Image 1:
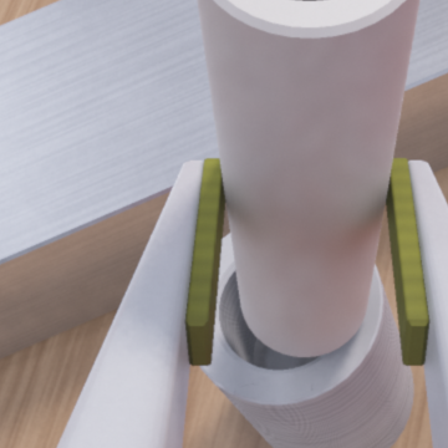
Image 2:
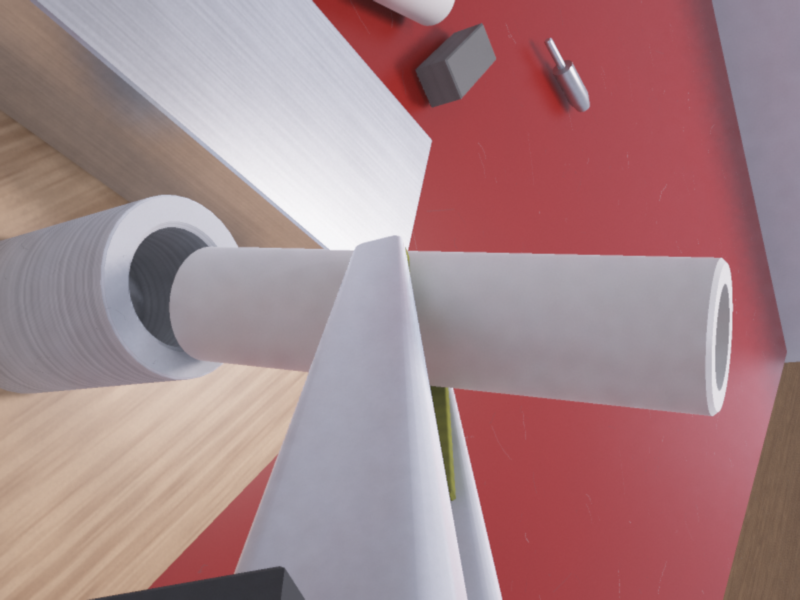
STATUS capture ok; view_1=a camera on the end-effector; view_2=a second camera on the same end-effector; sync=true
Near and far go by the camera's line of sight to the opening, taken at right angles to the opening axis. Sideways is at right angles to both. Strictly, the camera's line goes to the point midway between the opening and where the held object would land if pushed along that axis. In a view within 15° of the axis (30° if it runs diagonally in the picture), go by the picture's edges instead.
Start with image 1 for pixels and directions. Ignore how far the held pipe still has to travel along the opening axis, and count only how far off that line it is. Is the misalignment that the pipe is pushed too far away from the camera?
No
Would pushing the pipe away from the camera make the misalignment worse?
No
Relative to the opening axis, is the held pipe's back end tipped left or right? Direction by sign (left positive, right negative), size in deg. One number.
-10
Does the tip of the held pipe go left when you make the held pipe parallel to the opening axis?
no
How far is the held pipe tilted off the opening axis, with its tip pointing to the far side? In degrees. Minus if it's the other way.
6
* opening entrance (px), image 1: [281, 303]
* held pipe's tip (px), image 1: [304, 295]
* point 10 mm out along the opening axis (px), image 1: [267, 279]
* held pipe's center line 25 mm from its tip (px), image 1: [305, 227]
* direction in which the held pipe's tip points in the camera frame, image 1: [0.00, 0.47, 0.88]
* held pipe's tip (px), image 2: [210, 304]
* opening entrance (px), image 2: [183, 286]
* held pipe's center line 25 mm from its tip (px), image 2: [331, 311]
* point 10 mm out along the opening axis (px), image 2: [223, 279]
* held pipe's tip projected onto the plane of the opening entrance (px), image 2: [196, 306]
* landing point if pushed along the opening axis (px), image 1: [308, 303]
